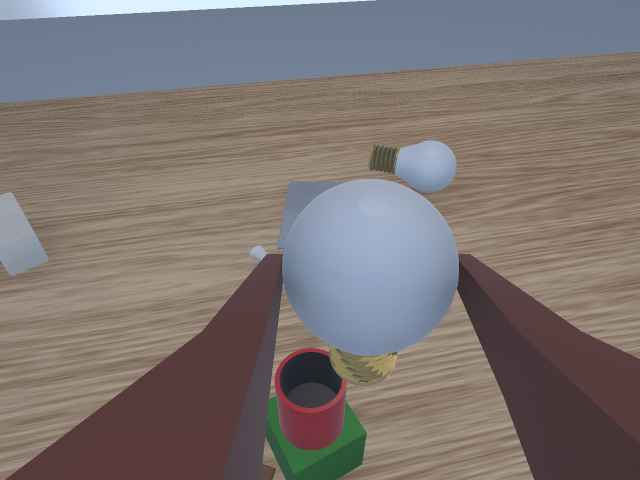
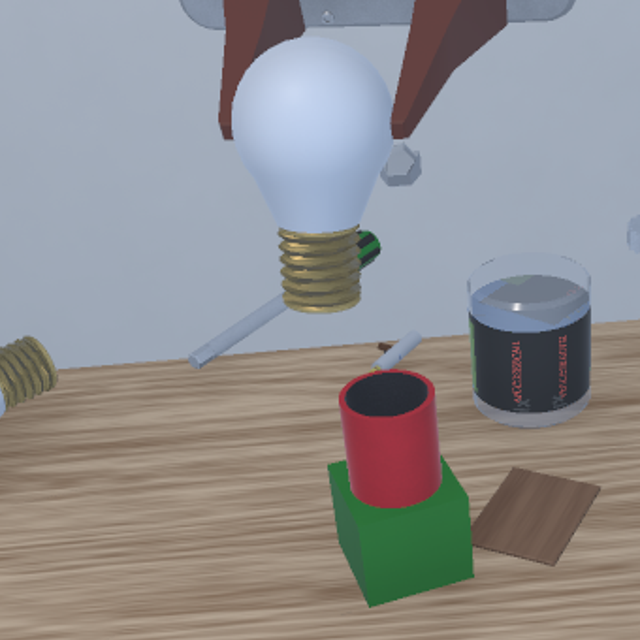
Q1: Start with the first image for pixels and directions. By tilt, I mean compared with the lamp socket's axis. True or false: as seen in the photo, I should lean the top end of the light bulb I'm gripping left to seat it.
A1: False
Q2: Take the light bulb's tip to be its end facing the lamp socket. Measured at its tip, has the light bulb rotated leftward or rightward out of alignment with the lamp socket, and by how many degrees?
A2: Rightward, 2°
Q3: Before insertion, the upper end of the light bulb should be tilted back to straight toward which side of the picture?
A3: Right
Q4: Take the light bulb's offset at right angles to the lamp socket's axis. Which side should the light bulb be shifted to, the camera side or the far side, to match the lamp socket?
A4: The far side, 7 mm.
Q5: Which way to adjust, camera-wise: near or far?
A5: Far.
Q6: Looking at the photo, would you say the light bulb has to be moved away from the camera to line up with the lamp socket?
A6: Yes
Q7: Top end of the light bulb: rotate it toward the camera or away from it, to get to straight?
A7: Away
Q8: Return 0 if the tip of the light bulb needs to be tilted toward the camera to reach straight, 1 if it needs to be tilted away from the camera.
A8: 0
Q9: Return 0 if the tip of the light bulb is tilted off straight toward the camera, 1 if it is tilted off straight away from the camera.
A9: 1
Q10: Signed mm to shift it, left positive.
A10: 20 mm
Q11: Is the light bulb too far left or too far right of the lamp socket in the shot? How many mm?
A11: Right, 20 mm
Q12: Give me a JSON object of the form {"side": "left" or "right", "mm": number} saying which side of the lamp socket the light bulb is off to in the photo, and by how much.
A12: {"side": "right", "mm": 20}
